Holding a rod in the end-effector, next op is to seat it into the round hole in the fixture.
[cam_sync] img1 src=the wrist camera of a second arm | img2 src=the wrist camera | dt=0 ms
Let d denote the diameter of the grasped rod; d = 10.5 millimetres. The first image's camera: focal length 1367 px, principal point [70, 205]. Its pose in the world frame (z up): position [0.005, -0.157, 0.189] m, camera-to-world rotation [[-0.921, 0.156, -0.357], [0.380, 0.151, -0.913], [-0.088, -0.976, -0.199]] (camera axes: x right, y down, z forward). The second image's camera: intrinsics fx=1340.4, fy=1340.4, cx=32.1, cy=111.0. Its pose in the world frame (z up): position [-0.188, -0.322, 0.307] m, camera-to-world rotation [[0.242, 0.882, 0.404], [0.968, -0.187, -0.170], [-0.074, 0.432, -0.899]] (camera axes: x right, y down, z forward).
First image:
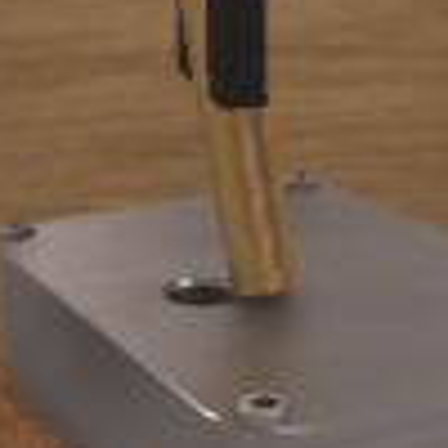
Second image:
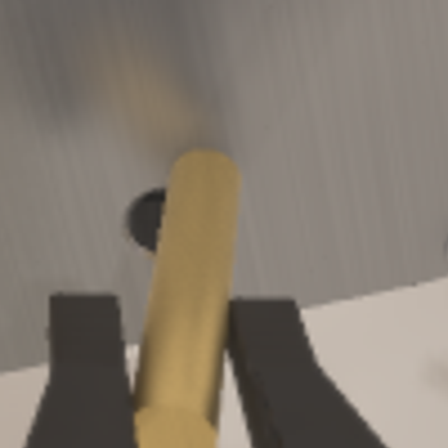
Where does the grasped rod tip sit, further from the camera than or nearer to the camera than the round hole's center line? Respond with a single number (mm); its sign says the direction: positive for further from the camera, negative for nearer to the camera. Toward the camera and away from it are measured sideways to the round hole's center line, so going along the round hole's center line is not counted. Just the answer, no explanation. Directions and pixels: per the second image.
-6.8

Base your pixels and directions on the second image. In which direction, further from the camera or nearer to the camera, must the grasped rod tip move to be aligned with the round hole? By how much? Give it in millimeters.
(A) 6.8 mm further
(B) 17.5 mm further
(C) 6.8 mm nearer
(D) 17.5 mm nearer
A

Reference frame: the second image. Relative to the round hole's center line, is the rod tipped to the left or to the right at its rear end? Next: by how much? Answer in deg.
left, 12°

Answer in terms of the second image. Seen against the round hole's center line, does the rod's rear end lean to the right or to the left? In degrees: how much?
left, 12°

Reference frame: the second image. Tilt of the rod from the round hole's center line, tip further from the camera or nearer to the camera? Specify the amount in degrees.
nearer, 3°
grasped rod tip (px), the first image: [265, 286]
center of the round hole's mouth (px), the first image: [203, 291]
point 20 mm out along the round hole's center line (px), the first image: [199, 165]
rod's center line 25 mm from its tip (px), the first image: [236, 124]
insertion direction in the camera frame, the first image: [0.05, 0.96, 0.28]
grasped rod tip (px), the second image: [205, 179]
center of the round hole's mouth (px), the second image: [165, 224]
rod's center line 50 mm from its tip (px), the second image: [173, 418]
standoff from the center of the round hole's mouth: 1.6 mm
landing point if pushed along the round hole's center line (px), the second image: [203, 174]
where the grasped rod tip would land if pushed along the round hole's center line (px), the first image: [265, 297]
